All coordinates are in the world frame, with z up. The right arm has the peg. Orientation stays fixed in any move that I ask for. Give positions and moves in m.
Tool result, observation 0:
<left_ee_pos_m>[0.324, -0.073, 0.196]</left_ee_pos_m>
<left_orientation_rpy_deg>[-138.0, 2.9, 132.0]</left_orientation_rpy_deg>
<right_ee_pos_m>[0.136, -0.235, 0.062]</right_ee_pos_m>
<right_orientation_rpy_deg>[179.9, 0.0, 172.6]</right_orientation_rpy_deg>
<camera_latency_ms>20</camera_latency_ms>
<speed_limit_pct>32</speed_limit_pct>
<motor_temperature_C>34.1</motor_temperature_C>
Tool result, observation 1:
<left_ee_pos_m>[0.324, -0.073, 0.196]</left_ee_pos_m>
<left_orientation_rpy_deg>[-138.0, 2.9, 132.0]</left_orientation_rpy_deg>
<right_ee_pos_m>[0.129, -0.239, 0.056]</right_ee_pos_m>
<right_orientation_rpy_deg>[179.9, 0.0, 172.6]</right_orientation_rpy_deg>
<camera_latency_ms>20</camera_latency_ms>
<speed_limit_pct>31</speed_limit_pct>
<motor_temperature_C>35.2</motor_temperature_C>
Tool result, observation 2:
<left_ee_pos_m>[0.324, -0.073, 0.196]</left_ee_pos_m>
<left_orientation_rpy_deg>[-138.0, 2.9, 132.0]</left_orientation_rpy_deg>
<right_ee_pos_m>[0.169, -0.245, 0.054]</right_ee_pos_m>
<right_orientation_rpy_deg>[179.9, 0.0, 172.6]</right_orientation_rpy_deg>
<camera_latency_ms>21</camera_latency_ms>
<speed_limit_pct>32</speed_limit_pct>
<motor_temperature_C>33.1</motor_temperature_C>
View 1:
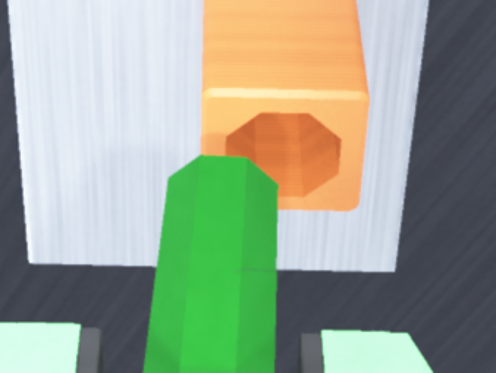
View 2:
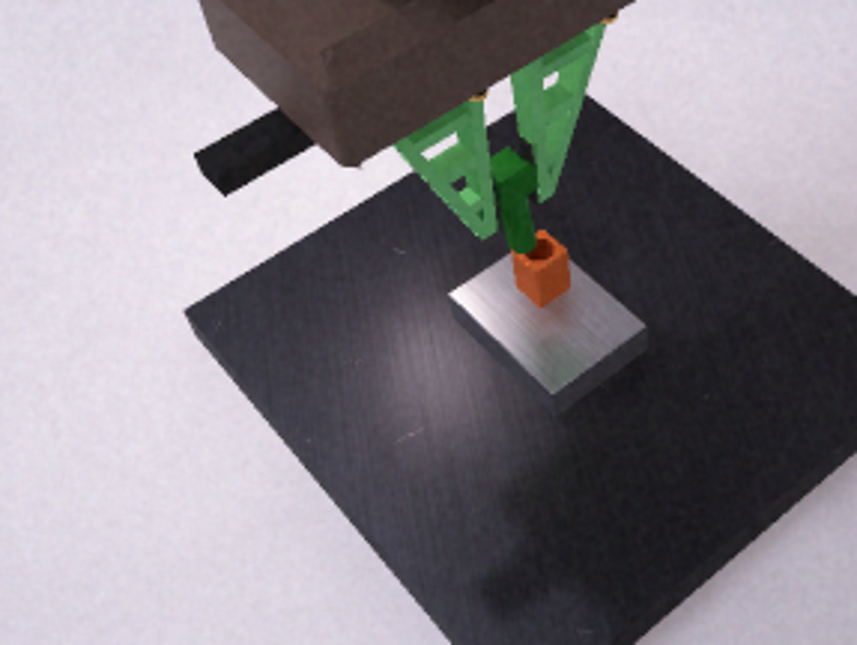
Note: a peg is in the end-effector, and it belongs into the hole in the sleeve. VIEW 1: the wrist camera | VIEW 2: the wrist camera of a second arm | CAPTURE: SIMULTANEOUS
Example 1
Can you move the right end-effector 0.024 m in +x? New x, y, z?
[0.193, -0.245, 0.054]
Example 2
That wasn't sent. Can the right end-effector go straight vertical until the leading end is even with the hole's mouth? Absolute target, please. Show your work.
Now at [0.169, -0.245, 0.054]
Move by [0.000, 0.000, -0.005]
x: 0.169 + 0.000 = 0.169
y: -0.245 + 0.000 = -0.245
z: 0.054 - 0.005 = 0.049
Answer: [0.169, -0.245, 0.049]
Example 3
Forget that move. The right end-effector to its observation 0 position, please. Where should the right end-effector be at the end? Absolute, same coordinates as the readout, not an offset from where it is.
[0.136, -0.235, 0.062]
